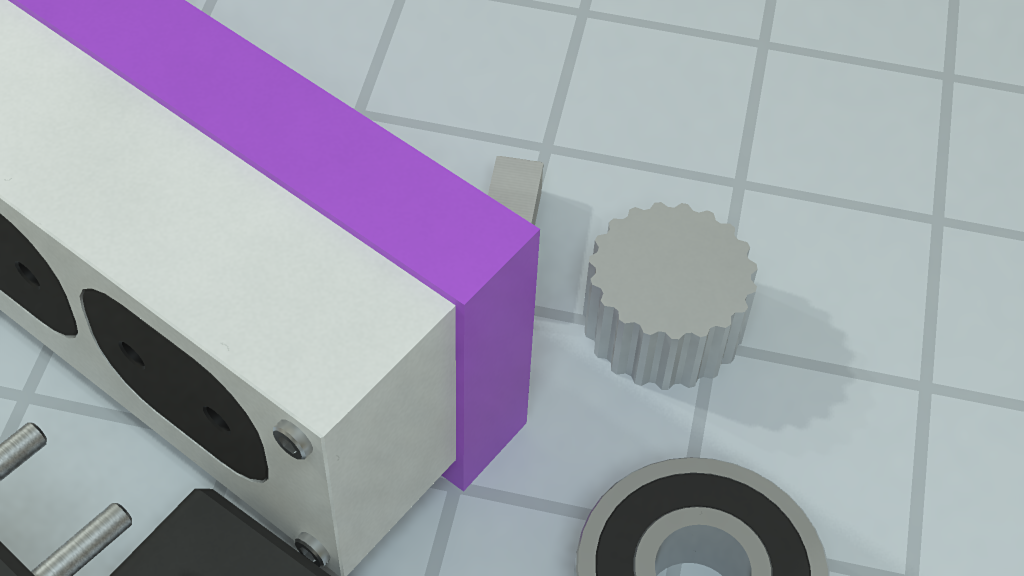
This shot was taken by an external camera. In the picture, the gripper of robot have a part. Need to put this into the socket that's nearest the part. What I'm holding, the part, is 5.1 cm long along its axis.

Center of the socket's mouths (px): x=173, y=387
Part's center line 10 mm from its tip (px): x=27, y=515
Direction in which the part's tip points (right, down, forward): [0.65, -0.59, 0.47]
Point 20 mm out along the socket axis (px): x=78, y=474
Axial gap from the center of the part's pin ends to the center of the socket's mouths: 20.5 mm
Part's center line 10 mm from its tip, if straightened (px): x=30, y=518
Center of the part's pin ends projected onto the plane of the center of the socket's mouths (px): x=180, y=380
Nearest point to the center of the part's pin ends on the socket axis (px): x=76, y=476
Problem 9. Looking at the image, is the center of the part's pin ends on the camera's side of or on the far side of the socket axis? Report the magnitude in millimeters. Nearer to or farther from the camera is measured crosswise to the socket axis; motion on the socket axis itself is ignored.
Camera's side, 5.4 mm
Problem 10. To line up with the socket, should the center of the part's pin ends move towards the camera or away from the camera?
Away
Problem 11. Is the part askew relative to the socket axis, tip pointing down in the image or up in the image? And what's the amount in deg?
Down, 3°
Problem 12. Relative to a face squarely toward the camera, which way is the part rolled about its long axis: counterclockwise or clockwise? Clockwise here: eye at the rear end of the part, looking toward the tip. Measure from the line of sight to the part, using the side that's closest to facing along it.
Counterclockwise
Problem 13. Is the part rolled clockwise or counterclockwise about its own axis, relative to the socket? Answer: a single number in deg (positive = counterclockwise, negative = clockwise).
-5
